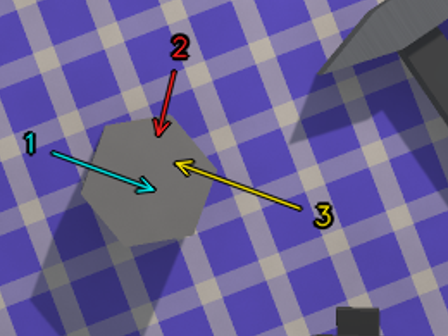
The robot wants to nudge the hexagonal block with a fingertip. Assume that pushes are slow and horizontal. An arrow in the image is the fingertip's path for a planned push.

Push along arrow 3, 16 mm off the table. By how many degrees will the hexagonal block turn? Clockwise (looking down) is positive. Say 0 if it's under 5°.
-23
